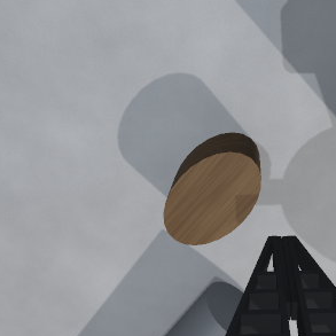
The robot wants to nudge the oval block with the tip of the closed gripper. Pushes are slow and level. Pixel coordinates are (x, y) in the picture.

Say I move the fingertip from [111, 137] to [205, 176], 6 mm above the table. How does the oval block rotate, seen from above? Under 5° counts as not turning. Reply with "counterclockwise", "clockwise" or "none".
none
